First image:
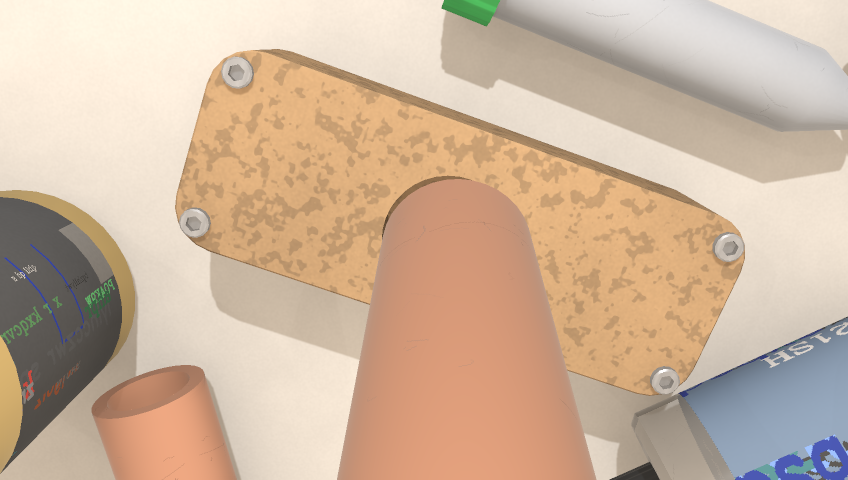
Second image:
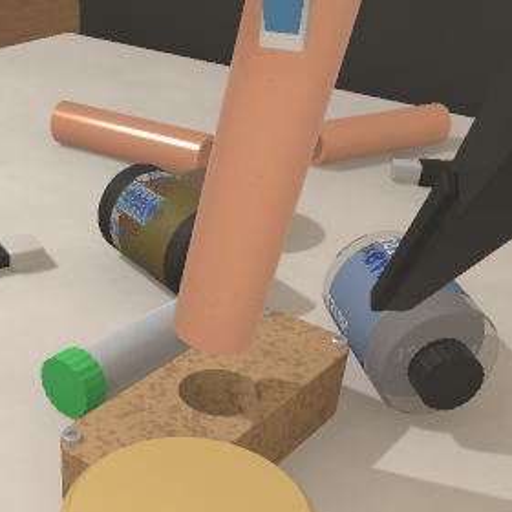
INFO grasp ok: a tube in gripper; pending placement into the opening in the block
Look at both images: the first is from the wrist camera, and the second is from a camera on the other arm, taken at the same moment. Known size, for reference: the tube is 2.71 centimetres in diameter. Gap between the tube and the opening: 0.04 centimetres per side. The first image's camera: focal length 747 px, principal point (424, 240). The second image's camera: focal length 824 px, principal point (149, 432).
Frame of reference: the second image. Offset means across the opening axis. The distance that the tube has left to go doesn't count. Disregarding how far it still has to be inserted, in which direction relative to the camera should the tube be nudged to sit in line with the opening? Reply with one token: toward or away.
toward

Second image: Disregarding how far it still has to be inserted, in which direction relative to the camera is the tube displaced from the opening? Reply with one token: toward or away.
away

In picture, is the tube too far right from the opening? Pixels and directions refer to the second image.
No

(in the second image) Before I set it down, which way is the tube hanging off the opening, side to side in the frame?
Left

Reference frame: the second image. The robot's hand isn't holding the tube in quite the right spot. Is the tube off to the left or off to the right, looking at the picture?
It's off to the left.

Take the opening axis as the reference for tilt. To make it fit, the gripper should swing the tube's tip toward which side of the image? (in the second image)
Right

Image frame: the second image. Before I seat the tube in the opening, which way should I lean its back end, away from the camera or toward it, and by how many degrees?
Away from the camera, by 3 degrees.

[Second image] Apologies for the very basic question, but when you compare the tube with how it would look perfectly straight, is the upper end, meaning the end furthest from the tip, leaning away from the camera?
No

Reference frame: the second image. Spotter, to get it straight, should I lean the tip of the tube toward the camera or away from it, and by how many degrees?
Toward the camera, 3°
